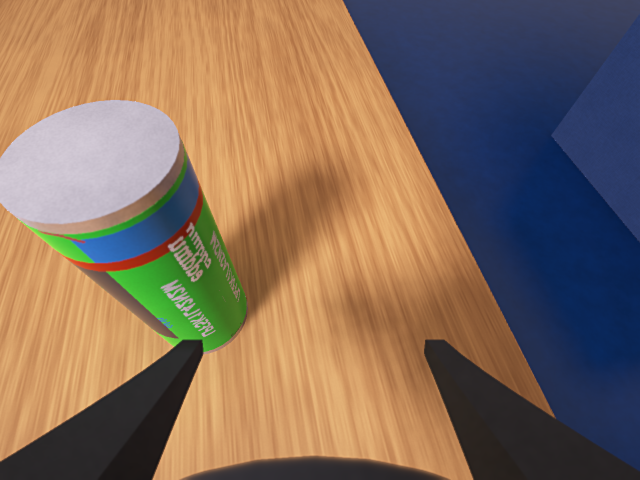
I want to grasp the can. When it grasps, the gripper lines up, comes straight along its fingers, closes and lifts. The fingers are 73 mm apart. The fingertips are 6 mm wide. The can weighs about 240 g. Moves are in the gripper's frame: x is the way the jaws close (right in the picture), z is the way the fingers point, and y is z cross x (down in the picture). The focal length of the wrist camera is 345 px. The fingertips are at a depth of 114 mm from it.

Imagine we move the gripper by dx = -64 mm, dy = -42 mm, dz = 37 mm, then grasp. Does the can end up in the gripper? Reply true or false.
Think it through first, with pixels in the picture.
Open fingertips: [58, 197] and [245, 198]
Their height above the table: 104 mm
Way in: clear.
The fingers overlap it by 45 mm from their tips.
Width at the pads: 53 mm
Once gripped, the pads press on it head-on.
Weight: about 240 g
Center of mass: [168, 260]
The pads can hold that.
Answer: true

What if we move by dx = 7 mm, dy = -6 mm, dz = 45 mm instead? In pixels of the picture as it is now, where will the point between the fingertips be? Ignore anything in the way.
[331, 275]

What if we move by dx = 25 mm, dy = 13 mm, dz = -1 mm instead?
[386, 380]
